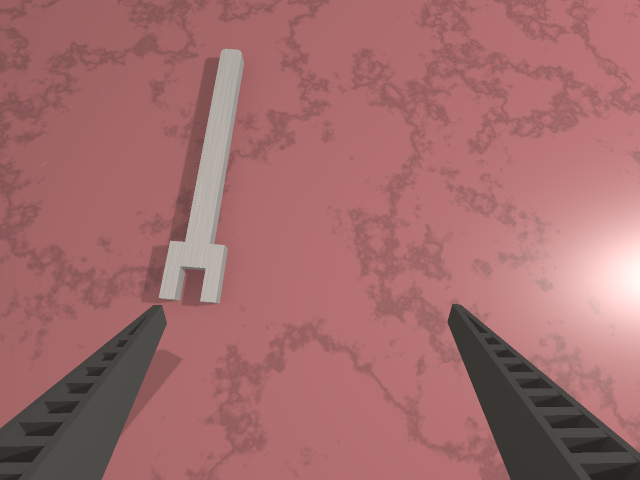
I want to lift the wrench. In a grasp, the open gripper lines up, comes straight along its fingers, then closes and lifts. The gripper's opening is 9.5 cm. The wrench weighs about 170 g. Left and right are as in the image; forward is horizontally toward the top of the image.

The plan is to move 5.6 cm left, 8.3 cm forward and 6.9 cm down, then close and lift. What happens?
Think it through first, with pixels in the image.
Open fingertips: [133, 175] and [295, 176]
Their height above the table: 1.0 cm
Way in: clear.
The fingers overlap it by 0.2 cm from their tips.
Width at the pads: 1.3 cm
Once gripped, the pads press on it about 5° from head-on.
Weight: about 170 g
Center of mass: [211, 175]
The pads can hold that.
Answer: It's held firmly, and lifts cleanly.

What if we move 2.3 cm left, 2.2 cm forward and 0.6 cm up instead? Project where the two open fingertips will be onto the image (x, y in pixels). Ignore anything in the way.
[92, 243] and [381, 244]

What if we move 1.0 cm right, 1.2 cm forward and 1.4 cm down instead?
[211, 284] and [458, 284]

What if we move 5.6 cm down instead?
[212, 319] and [403, 319]

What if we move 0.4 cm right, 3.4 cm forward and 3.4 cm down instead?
[214, 242] and [421, 242]

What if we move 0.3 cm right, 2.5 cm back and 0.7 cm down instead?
[172, 393] and [456, 389]

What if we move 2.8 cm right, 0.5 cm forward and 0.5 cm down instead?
[252, 300] and [519, 299]
